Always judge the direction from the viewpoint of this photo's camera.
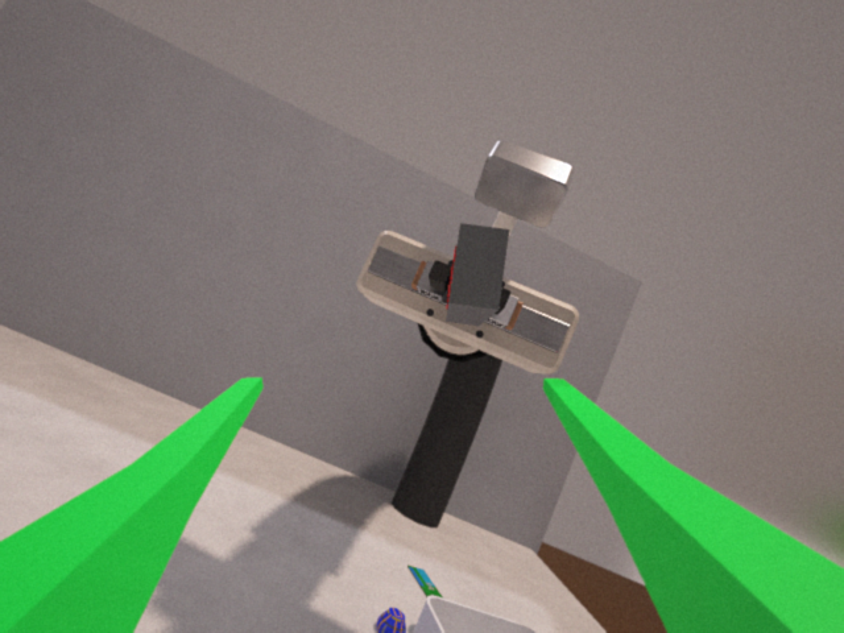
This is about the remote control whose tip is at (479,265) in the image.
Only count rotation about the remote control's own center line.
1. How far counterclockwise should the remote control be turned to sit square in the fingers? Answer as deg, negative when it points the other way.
-15.3

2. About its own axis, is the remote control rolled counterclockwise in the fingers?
yes
